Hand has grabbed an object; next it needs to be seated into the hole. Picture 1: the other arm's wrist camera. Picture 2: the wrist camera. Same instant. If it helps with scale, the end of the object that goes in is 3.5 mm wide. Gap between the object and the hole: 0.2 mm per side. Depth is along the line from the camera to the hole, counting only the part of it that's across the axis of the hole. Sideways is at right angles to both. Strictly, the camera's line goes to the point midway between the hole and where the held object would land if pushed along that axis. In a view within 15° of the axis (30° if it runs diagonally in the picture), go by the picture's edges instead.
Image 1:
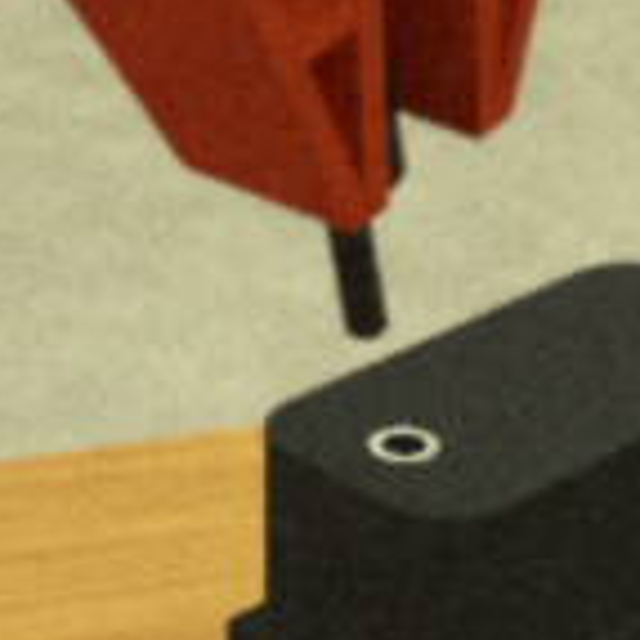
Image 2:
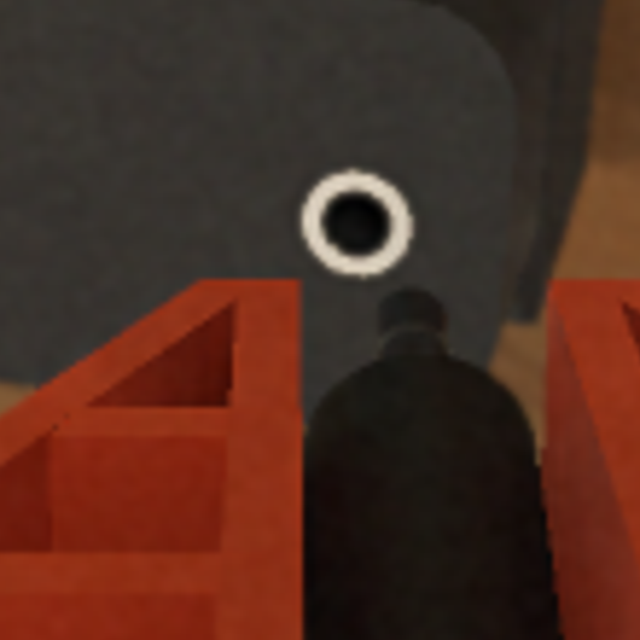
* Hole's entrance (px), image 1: [403, 445]
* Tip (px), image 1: [368, 332]
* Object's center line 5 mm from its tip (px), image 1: [357, 277]
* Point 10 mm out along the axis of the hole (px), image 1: [406, 334]
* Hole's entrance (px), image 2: [356, 223]
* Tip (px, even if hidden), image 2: [410, 315]
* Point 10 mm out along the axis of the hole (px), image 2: [320, 294]
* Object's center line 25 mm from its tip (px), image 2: [427, 592]
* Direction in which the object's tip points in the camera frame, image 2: [0.01, -0.44, 0.90]
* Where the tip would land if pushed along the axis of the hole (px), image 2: [446, 230]
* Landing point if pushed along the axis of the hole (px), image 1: [365, 465]
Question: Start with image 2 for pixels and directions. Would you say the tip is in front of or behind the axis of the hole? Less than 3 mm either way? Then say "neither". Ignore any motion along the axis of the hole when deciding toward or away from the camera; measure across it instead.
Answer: neither
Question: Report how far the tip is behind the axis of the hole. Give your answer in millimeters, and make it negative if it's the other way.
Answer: -2
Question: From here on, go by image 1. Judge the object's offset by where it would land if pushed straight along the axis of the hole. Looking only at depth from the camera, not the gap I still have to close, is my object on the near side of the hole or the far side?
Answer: It's on the near side.
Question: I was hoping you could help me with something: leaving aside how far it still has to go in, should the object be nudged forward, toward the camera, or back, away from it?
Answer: back
